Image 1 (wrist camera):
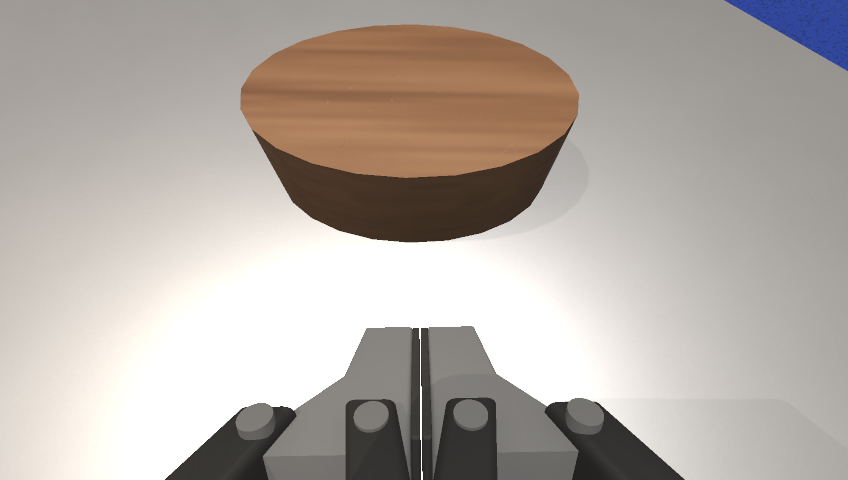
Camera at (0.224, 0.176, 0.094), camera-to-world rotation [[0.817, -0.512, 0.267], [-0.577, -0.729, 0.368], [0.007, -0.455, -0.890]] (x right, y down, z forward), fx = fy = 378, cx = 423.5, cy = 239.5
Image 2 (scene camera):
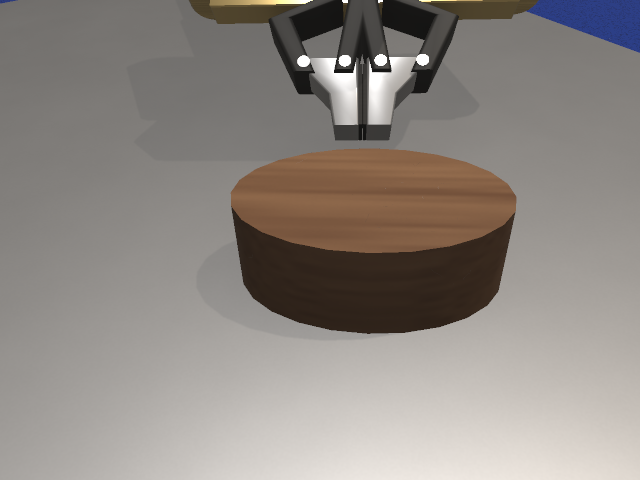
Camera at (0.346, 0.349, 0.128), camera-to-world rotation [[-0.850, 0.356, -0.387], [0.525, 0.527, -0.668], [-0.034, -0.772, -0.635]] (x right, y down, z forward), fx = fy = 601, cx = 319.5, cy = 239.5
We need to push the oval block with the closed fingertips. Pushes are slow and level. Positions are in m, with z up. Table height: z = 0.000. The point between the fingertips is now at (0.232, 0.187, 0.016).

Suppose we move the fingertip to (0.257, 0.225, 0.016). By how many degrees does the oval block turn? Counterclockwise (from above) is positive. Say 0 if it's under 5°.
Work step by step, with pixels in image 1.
The push goes from (420, 359) to (416, 173).
In image 1, it goes mostly up.
The center of mass is at (411, 135).
The push's line passes through the center of mass.
Pushing up, through the center of mass, slides it with almost no turn.
Answer: 0
